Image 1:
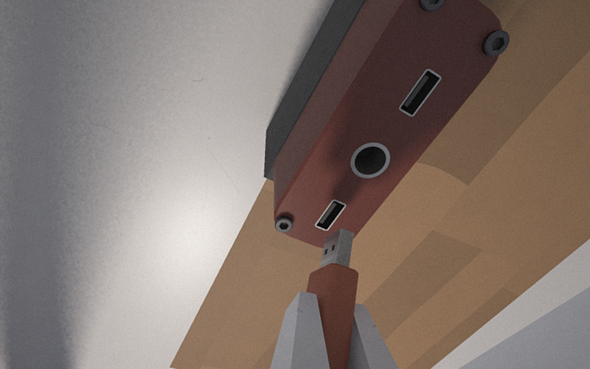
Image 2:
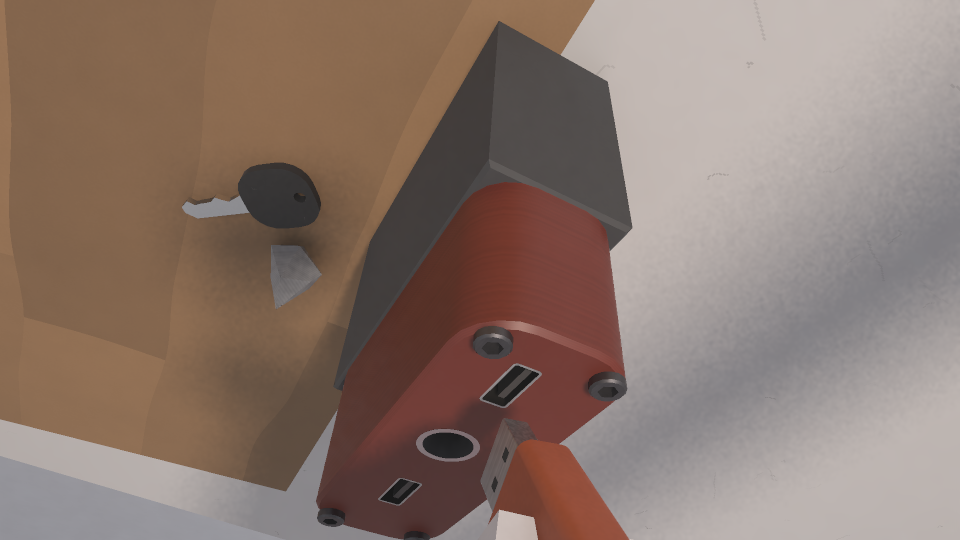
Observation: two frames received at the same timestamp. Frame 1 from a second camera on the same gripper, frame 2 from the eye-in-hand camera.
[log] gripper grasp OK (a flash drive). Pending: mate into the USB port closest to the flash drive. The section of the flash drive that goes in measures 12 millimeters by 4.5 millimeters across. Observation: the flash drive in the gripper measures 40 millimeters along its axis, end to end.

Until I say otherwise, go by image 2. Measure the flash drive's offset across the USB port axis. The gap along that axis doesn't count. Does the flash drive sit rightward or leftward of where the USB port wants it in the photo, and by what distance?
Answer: Leftward, 0.8 mm

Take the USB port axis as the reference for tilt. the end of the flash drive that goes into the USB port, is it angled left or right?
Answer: left

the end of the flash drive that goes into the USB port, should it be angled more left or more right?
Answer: right

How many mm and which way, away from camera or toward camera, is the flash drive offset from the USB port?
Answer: 1.2 mm away from the camera.

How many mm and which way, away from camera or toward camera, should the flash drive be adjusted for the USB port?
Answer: 1.2 mm toward the camera.

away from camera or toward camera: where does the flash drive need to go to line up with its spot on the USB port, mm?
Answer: toward camera, 1.2 mm

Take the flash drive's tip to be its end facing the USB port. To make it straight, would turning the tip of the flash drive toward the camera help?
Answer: Yes

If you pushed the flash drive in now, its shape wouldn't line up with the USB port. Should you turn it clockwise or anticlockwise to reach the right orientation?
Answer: Turn it clockwise.

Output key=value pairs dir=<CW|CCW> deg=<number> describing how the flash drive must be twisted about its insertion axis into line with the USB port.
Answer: dir=CW deg=7

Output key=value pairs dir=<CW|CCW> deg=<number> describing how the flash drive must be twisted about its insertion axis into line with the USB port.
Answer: dir=CW deg=7
